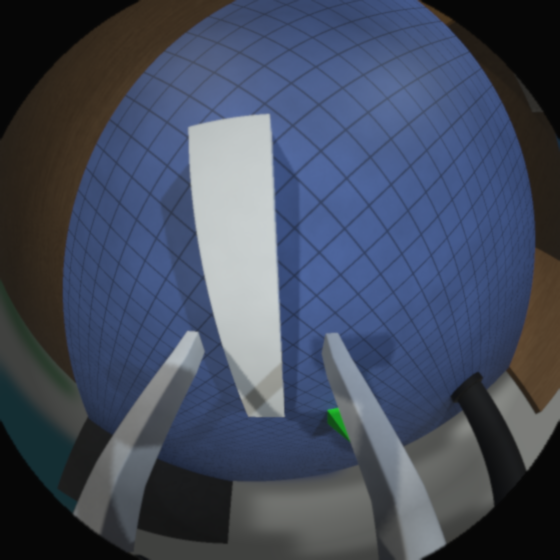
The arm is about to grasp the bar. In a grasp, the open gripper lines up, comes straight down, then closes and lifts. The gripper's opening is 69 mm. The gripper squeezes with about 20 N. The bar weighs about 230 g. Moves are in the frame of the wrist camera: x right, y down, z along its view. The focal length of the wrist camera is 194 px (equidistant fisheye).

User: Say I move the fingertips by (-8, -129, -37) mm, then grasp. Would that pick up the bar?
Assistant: No.

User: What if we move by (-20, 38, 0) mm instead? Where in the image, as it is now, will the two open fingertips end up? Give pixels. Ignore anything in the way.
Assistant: (181, 392) and (287, 402)

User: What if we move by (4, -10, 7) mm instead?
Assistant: (211, 323) and (328, 324)

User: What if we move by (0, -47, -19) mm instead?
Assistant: (183, 255) and (334, 253)

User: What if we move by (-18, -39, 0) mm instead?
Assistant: (172, 275) and (292, 274)

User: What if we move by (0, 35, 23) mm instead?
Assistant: (218, 377) and (313, 379)

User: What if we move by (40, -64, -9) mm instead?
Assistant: (269, 222) and (394, 229)
